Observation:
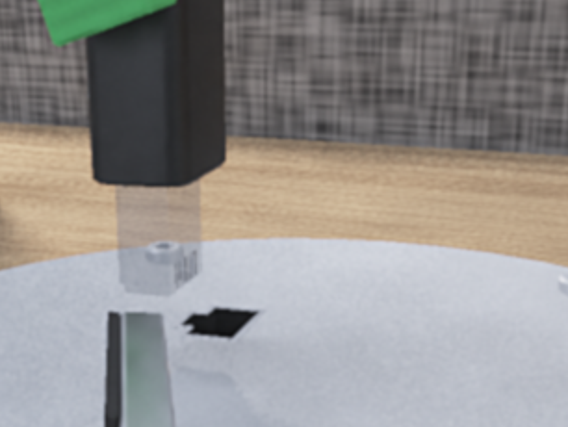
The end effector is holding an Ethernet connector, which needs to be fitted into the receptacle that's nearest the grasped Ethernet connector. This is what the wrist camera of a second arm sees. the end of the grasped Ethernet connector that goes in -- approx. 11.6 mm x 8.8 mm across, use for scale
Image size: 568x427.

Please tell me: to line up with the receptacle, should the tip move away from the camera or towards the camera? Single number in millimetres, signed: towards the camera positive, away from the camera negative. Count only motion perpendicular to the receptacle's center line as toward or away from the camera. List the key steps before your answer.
Tip at [164, 283], receptacle at [223, 322]
Gap along the axis ≈ 9.8 mm
Pushed straight in, it lands at [166, 351]
Its miss has a component of 26.2 px towards the camera
Scale that way ≈ 2.46 px/mm
Offset = 26.2 / 2.46 = 10.7 mm
Final answer: -10.7

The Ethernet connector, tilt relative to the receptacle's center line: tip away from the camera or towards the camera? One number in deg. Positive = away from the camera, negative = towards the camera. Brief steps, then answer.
If it were straight, the Ethernet connector would be seen about 72° from end-on
It's seen about 74° from end-on
Its back end leans 74 - 72 = 2° away from the camera, so its tip points towards the camera
Final answer: -2

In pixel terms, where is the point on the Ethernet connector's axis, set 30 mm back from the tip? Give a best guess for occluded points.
[156, 56]

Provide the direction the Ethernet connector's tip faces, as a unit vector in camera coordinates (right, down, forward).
[0.05, 0.93, 0.37]
